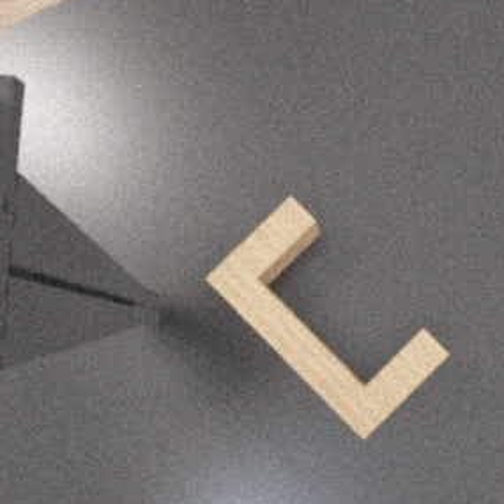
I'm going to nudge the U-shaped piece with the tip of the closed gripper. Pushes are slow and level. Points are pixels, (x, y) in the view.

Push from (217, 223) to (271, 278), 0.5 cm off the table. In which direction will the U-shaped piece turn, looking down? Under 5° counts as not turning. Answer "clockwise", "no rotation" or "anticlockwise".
no rotation
